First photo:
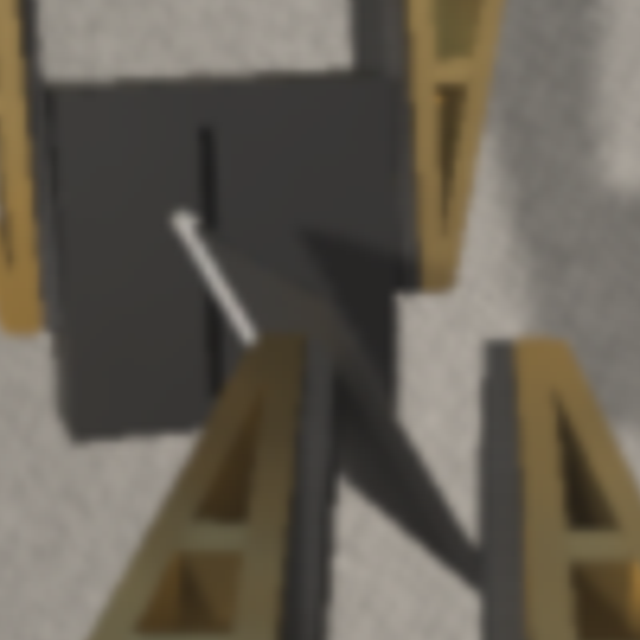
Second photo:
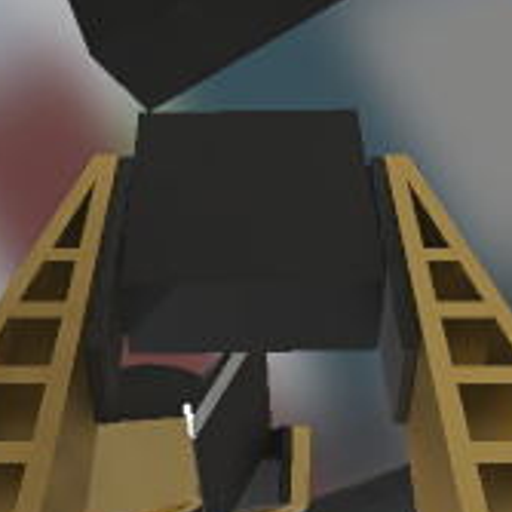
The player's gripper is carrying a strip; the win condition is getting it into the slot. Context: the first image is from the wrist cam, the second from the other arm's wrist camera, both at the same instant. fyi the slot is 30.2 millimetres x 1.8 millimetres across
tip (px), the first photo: x=243, y=335
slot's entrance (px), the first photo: x=213, y=264
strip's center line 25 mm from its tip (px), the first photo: x=316, y=387
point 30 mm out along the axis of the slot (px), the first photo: x=271, y=313
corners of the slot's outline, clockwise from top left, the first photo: x=199, y=128, x=216, y=128, x=226, y=396, x=210, y=397
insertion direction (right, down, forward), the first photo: [-0.27, -0.15, 0.95]
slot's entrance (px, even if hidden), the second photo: x=236, y=256
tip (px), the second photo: x=226, y=344
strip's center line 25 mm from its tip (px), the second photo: x=234, y=421
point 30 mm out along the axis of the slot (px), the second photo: x=238, y=366
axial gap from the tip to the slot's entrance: 26.8 mm
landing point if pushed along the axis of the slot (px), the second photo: x=224, y=244
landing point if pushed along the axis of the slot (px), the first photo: x=195, y=289

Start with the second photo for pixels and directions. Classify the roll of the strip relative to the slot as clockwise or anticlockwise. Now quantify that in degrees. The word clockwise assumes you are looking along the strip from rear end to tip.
28° anticlockwise

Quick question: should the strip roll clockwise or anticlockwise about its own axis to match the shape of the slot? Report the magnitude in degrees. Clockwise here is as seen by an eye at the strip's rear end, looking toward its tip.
28° clockwise

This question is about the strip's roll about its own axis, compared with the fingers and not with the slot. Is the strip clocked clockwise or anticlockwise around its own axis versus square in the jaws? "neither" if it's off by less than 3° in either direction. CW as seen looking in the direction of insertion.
anticlockwise

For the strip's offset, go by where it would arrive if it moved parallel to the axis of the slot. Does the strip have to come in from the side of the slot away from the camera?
Yes

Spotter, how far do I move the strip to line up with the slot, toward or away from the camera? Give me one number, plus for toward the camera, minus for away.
+2.7 mm

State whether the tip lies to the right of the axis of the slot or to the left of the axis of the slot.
left

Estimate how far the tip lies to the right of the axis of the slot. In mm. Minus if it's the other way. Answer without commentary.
-2.2

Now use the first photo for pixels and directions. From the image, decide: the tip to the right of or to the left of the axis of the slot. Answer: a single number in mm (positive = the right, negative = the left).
-2.1

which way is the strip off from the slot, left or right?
left

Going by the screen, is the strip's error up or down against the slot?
The error is down on the screen.

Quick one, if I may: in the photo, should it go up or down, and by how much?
Up, 2.7 mm
